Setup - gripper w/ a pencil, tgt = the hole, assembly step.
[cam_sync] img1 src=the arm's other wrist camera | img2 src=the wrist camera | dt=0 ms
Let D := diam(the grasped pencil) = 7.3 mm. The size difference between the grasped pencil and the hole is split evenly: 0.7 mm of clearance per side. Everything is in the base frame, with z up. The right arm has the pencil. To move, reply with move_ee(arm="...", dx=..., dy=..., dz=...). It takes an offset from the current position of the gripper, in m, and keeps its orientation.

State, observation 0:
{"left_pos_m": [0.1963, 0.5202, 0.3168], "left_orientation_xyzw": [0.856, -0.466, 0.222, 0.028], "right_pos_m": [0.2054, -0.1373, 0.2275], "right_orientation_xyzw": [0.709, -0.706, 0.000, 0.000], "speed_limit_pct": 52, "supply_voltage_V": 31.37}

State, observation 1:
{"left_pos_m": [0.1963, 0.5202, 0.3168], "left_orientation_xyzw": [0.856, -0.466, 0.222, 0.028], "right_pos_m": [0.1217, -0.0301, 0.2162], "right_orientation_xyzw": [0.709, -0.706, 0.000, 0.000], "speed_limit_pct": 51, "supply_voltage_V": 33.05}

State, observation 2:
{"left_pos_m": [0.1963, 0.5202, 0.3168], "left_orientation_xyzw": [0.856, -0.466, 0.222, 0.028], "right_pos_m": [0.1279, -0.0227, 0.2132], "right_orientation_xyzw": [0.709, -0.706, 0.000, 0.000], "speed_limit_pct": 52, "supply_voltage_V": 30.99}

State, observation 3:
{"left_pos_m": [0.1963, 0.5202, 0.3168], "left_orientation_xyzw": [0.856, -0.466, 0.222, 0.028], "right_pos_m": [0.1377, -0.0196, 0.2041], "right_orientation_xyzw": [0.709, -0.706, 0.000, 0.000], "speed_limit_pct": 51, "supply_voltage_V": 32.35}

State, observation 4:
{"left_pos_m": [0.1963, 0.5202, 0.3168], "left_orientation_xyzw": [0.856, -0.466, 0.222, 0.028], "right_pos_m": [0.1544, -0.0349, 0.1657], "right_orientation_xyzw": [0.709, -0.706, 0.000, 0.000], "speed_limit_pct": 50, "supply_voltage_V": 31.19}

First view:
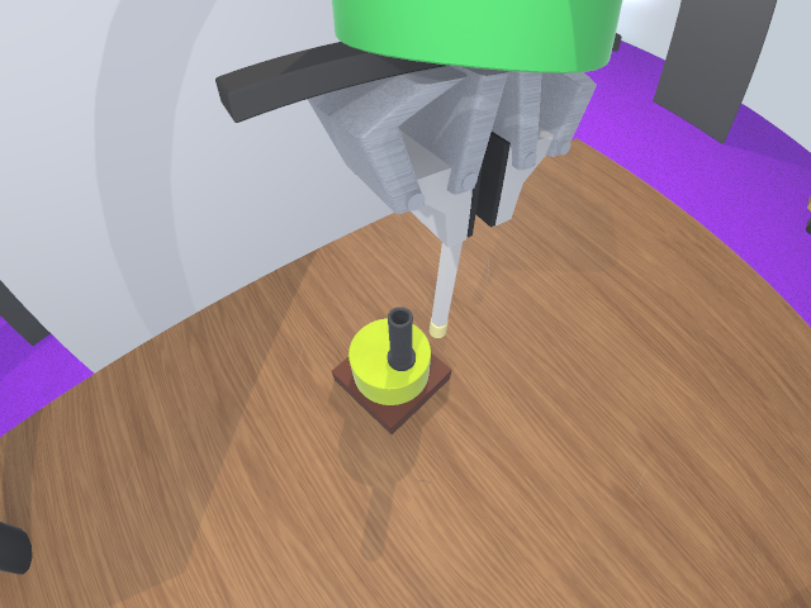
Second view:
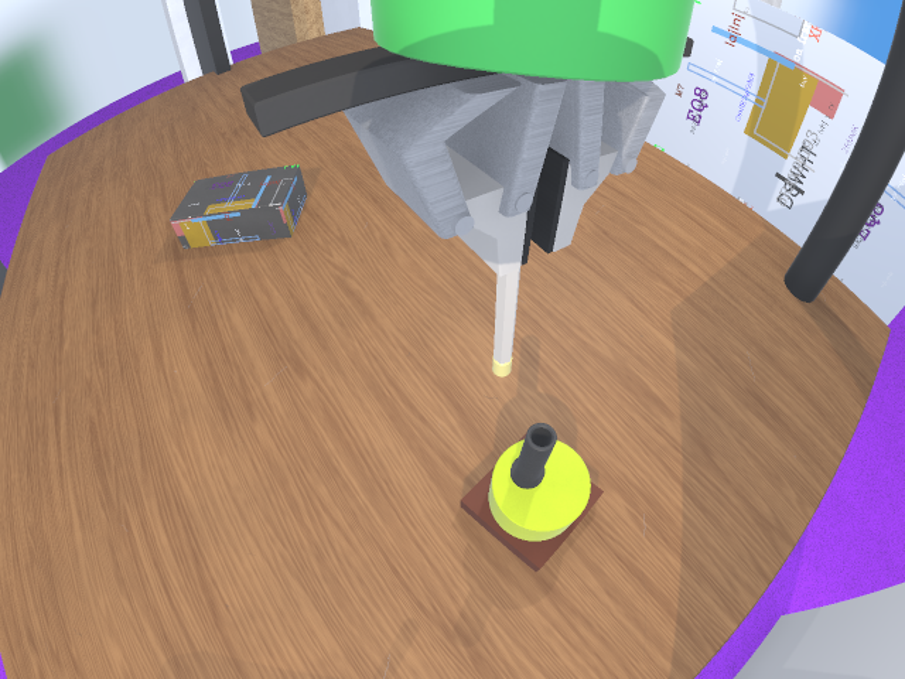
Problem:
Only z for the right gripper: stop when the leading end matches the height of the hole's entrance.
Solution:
move_ee(arm="right", dx=0.0000, dy=0.0000, dz=-0.0172)
